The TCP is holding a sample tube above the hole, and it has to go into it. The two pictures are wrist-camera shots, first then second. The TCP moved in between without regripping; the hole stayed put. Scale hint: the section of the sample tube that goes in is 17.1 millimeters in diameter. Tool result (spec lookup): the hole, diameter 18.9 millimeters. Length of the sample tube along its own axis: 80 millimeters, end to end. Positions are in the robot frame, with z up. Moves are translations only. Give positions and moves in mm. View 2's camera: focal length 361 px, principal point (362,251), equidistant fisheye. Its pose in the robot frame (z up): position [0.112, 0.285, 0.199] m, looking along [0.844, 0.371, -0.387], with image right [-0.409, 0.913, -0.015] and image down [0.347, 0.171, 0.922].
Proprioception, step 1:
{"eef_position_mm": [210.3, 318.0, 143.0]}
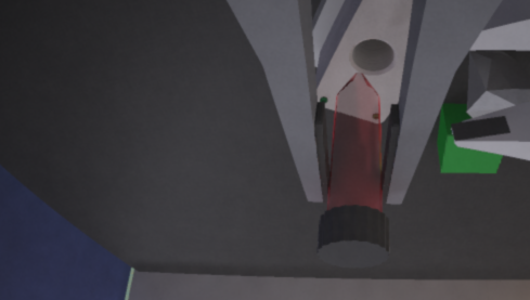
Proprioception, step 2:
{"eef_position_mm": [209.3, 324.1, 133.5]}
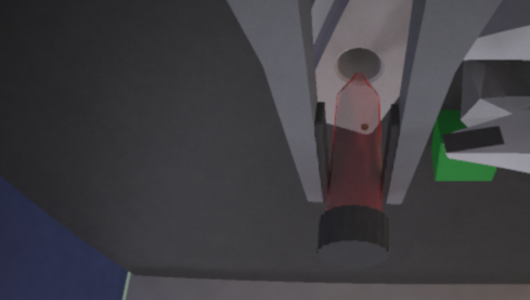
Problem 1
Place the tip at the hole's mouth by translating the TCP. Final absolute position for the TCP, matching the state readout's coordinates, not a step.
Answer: [209.6, 324.2, 126.8]

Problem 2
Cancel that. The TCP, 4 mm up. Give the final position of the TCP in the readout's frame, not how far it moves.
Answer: [209.3, 324.1, 137.5]
